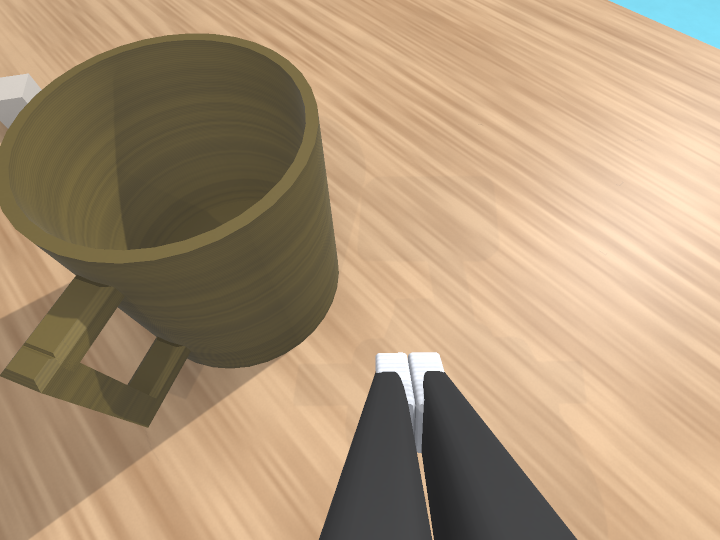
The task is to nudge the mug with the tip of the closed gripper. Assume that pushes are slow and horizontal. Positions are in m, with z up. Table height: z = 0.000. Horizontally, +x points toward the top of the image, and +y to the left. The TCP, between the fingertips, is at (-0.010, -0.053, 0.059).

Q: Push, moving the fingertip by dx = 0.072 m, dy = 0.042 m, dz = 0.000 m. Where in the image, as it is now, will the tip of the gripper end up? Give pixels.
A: (273, 166)

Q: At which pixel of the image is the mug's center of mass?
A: (211, 242)

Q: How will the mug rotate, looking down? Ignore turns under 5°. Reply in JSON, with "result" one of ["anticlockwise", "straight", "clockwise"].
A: {"result": "anticlockwise"}

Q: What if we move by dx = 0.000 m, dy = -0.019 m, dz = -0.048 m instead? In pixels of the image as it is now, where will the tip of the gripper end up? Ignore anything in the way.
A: (449, 410)

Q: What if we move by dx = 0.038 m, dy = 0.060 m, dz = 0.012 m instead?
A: (186, 229)
